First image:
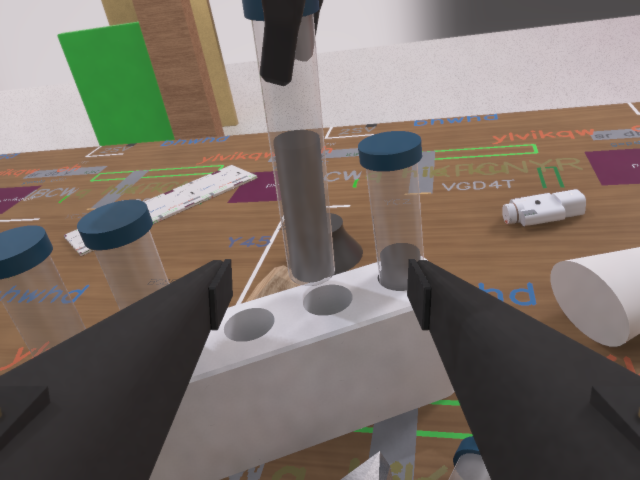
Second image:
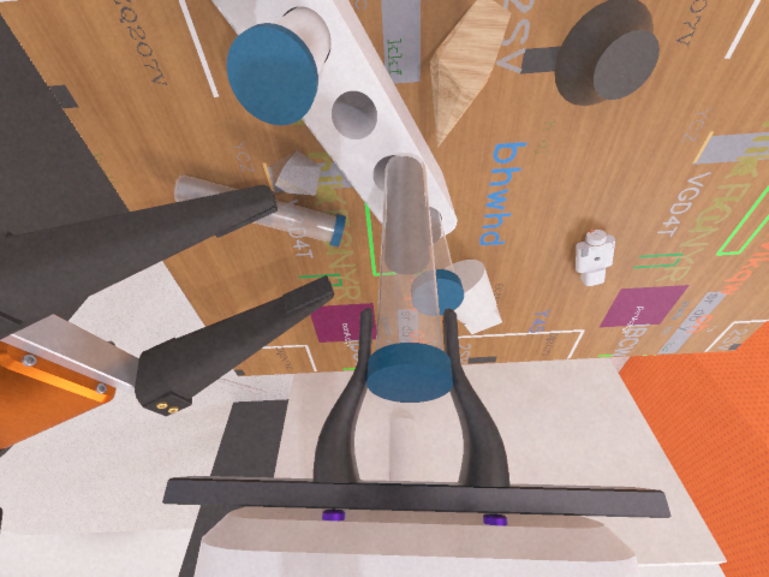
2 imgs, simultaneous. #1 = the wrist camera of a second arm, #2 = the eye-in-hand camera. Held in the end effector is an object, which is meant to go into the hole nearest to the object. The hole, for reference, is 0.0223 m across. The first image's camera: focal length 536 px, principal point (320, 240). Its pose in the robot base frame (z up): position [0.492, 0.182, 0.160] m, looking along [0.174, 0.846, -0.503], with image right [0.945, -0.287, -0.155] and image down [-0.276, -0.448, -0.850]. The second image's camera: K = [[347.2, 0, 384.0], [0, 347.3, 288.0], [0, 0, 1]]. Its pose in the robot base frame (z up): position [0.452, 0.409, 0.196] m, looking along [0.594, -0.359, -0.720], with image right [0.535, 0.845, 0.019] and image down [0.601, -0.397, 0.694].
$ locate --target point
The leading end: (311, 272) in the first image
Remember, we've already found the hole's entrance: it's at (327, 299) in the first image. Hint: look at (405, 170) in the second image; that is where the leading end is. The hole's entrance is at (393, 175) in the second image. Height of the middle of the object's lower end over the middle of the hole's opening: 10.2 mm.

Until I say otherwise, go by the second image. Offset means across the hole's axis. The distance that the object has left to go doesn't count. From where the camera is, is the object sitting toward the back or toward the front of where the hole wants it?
front

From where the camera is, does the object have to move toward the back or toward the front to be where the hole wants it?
back

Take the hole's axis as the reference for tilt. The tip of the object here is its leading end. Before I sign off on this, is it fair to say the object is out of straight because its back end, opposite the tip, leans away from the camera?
Yes

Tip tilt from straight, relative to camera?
5° toward the camera.

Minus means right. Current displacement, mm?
-7 mm

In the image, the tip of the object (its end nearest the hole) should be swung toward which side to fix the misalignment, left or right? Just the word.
left

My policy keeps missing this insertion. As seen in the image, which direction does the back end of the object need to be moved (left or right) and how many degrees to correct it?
Right, 3 degrees
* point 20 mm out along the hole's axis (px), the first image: (320, 262)
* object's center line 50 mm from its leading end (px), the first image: (300, 172)
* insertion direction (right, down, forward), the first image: [0.16, 0.85, 0.50]
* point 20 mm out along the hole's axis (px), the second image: (394, 193)
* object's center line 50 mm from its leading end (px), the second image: (406, 235)
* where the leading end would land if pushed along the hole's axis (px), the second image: (404, 162)
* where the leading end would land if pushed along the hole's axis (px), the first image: (315, 291)

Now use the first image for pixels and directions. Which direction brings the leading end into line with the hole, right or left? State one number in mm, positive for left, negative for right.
-5

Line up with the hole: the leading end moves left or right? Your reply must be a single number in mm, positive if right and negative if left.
5
